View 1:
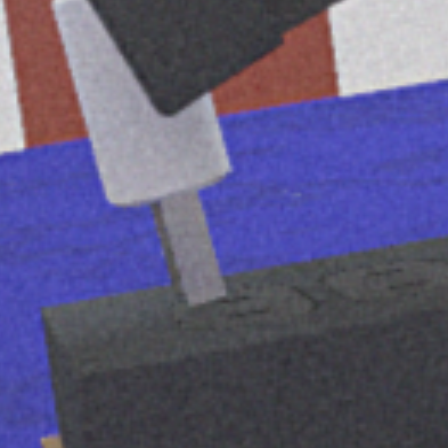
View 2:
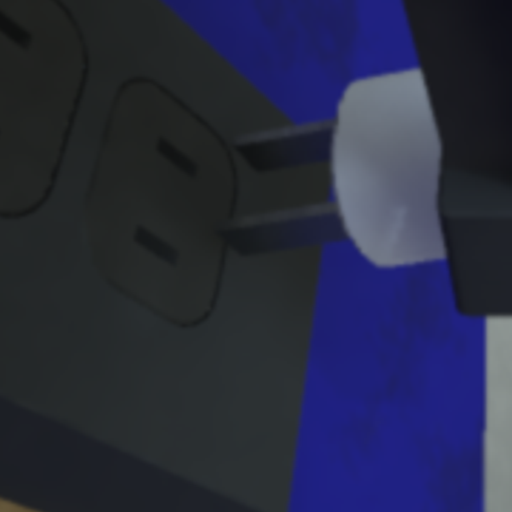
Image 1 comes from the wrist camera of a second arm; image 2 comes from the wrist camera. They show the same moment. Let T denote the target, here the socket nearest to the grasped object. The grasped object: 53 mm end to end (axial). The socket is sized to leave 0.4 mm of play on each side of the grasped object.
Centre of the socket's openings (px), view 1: x=241, y=306
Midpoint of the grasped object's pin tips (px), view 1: x=200, y=296
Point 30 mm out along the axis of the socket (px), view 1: x=215, y=128
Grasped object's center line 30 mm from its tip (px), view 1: x=150, y=119
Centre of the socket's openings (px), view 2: x=167, y=200
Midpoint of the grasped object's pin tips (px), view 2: x=235, y=196
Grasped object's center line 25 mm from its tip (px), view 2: x=417, y=165
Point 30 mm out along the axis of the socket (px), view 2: x=380, y=139
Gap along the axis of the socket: 3.7 mm
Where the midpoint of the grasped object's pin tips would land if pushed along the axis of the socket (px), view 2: x=212, y=203
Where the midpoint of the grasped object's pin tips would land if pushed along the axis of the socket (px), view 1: x=203, y=318
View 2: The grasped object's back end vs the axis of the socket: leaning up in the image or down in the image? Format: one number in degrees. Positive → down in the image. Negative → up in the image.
5.6
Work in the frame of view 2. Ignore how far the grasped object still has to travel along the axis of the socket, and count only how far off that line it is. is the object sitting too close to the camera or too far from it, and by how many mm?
too far from the camera, 8.1 mm
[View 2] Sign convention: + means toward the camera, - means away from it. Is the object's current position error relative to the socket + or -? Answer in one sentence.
The error is -.
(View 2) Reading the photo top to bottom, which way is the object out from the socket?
Toward the bottom
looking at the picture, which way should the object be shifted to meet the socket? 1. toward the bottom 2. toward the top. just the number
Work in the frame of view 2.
2
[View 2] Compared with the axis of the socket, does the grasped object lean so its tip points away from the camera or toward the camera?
Toward
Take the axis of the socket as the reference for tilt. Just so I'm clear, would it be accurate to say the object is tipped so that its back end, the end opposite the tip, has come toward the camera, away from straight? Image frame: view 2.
No
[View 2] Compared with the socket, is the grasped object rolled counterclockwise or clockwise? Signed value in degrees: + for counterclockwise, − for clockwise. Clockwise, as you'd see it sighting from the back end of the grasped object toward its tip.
0.0
